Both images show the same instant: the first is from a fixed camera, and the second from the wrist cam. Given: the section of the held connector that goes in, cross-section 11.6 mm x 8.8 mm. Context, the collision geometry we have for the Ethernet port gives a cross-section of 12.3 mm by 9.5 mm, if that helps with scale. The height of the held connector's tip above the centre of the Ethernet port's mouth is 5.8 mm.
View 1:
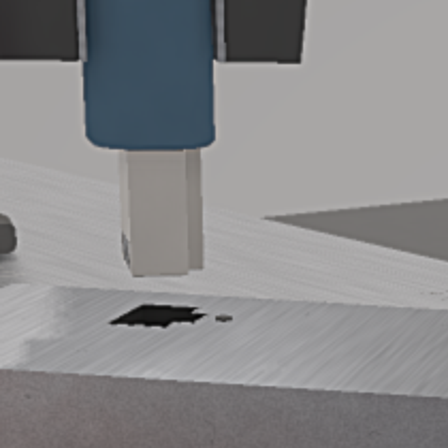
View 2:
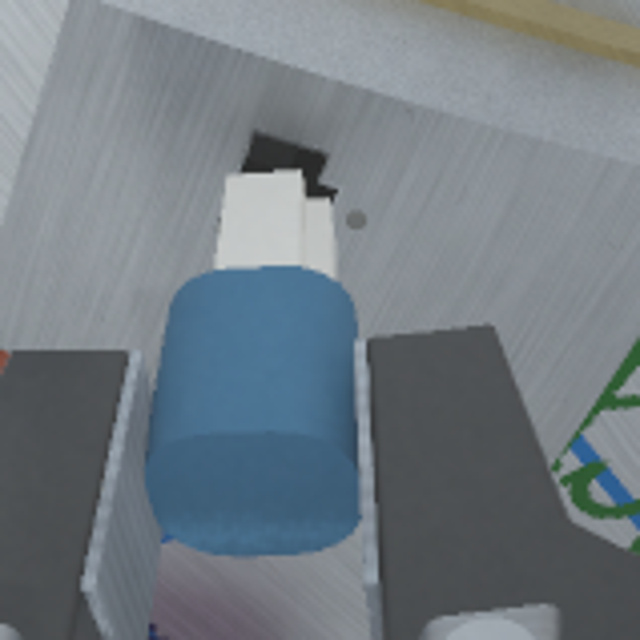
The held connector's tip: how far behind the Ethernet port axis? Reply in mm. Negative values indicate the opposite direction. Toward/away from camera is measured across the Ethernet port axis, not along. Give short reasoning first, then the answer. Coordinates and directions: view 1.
View 1: tip at (155, 267), Ethernet port at (154, 315)
View 2: tip at (271, 223), Ethernet port at (270, 194)
Let g be the gap along the axis, d the offset away from view 1's camera, and s the offset to the right in view 1
s ≈ 0.3 mm
In view 1 it looks 5.8 mm out along the axis: 0.98 g + 0.2 d = 5.8
In view 2 it looks 2.7 mm out along the axis: 0.56 g - 0.83 d - 0.05 s = 2.7
Solving: g = 5.8 mm, d = 0.6 mm
So: 0.6
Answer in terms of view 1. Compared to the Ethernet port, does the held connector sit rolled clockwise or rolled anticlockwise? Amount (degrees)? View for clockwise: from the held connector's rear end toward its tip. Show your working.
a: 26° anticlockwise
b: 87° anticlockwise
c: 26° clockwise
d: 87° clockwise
Across its tip, its midline runs from (117, 268) to (192, 266)
Matched to the Ethernet port, that would run from (119, 265) to (190, 269)
So it's rolled about 26° anticlockwise
So: a
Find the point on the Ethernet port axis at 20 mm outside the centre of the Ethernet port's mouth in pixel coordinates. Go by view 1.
(148, 149)
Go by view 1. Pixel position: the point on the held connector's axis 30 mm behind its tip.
(146, 12)
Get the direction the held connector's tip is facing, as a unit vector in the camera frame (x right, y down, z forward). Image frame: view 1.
[-0.04, 0.95, 0.30]
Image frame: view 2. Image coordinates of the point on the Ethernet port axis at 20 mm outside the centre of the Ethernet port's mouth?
(262, 328)
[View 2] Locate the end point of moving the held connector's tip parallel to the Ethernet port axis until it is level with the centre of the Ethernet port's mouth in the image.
(273, 188)
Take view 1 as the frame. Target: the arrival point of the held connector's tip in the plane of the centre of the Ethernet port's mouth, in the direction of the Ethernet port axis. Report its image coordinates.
(156, 314)
